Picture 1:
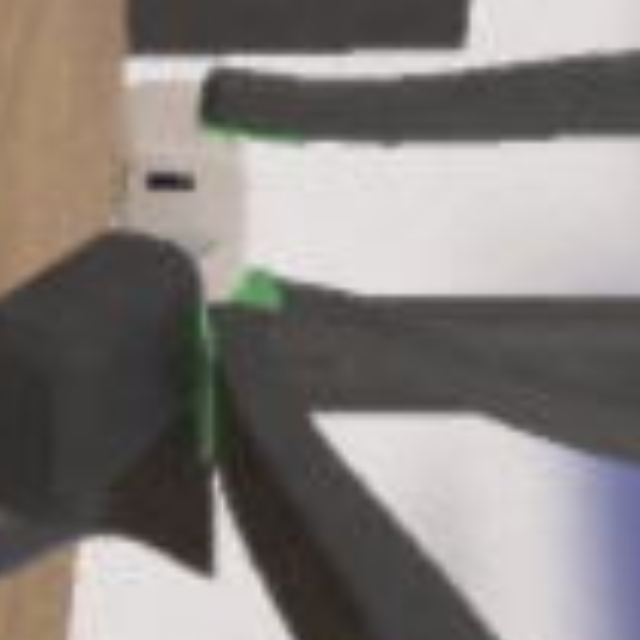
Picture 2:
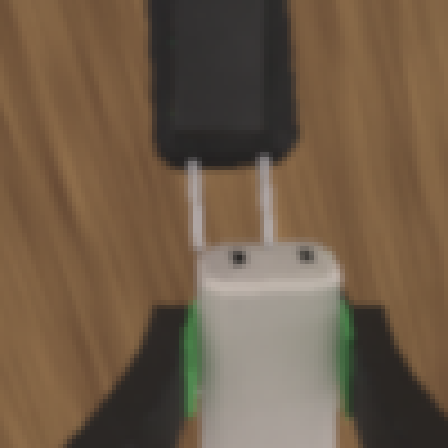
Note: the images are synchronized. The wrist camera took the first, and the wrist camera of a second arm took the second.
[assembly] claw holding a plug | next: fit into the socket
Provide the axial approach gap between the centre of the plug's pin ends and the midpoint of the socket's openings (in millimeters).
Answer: 3.3 mm

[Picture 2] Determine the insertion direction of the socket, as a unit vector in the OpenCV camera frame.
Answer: [0.00, 0.94, 0.35]

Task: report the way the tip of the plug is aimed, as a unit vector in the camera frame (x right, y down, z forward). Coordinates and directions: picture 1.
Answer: [0.48, -0.28, 0.83]

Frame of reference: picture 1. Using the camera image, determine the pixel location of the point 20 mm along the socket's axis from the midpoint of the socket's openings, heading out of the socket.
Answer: (178, 268)

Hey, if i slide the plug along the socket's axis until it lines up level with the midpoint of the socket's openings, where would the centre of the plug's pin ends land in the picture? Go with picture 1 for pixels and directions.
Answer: (196, 267)

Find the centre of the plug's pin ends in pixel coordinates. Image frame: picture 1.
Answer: (198, 275)

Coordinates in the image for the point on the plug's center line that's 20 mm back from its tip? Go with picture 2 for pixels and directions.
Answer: (226, 143)

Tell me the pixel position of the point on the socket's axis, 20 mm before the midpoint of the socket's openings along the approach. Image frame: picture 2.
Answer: (273, 153)

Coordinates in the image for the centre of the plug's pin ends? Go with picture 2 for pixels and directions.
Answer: (233, 250)

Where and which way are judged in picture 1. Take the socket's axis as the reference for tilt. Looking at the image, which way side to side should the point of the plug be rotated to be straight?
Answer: Left

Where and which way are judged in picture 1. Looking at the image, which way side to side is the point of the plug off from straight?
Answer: Right

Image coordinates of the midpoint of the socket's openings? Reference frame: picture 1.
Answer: (169, 221)

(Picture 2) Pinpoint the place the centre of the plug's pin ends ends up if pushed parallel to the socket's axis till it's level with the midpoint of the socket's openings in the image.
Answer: (233, 267)

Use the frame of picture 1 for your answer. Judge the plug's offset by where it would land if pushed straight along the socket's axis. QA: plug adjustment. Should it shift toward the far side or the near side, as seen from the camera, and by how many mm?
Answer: Near side, 8.4 mm

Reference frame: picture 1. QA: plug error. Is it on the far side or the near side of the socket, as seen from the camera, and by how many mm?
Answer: Far side, 8.4 mm

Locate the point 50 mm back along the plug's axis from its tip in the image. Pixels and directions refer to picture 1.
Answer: (25, 414)

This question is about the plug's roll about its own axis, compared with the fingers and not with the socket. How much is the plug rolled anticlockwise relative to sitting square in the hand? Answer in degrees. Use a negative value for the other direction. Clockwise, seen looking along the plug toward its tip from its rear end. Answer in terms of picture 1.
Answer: +0.4

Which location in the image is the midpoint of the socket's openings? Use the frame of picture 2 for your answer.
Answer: (272, 256)

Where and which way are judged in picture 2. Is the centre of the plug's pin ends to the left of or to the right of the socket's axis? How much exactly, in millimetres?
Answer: left, 7.2 mm

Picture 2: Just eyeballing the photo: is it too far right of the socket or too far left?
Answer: It's too far left.
